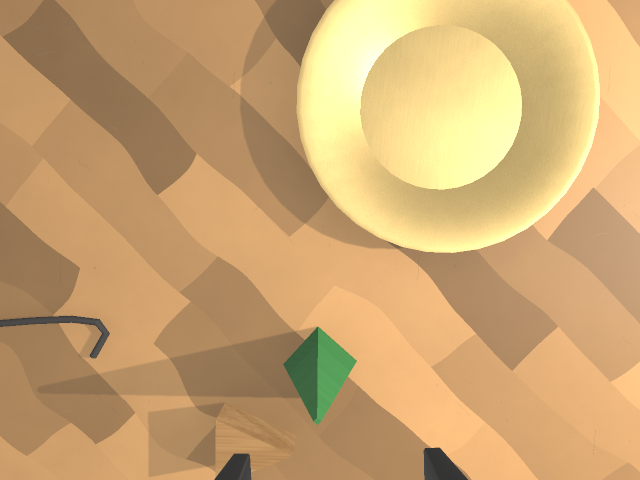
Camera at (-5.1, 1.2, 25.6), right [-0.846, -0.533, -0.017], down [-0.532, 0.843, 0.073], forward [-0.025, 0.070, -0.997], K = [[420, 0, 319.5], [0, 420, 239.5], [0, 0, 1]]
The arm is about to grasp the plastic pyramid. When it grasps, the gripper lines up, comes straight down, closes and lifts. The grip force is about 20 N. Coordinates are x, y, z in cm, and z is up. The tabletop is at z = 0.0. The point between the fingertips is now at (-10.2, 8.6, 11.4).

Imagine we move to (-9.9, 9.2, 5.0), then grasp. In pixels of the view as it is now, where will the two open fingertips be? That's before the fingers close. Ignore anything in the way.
(264, 395) and (384, 392)

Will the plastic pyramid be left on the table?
No.

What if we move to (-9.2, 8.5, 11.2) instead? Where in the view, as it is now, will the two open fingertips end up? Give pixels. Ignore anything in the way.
(230, 448) and (401, 443)

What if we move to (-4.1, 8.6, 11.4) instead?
(103, 378) and (277, 373)

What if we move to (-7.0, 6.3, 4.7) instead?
(246, 317) and (366, 313)

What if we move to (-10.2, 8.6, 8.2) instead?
(264, 422) and (406, 417)
